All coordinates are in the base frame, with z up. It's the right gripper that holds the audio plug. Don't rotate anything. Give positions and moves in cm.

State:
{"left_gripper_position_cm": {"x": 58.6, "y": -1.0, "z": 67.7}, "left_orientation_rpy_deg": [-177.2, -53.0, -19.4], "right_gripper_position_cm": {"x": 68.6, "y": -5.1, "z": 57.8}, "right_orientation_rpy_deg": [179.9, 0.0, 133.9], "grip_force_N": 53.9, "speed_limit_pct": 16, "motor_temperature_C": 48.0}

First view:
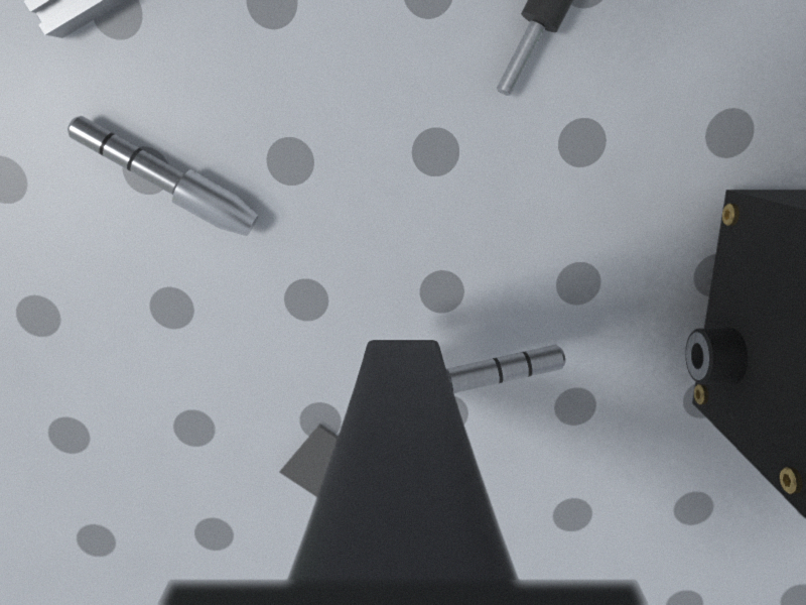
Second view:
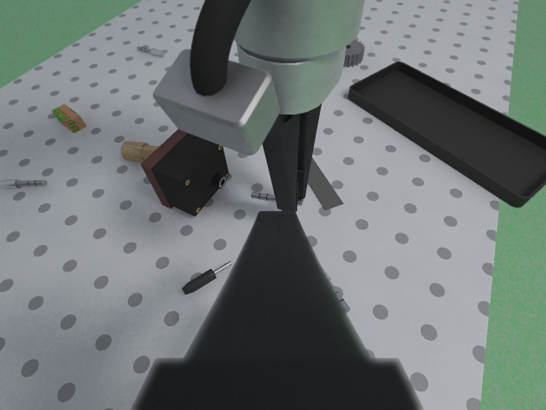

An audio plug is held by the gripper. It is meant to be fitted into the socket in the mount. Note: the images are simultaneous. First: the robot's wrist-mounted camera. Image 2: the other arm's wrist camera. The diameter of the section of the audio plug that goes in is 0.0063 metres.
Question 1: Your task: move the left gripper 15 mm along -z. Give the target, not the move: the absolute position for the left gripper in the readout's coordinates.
{"x": 58.6, "y": -1.0, "z": 66.2}
